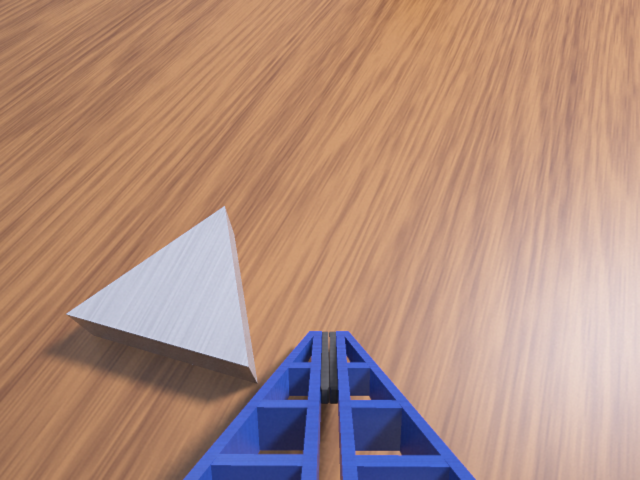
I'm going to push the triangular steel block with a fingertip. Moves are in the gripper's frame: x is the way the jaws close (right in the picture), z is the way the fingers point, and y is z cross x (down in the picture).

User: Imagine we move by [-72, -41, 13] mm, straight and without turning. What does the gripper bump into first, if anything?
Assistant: The triangular steel block
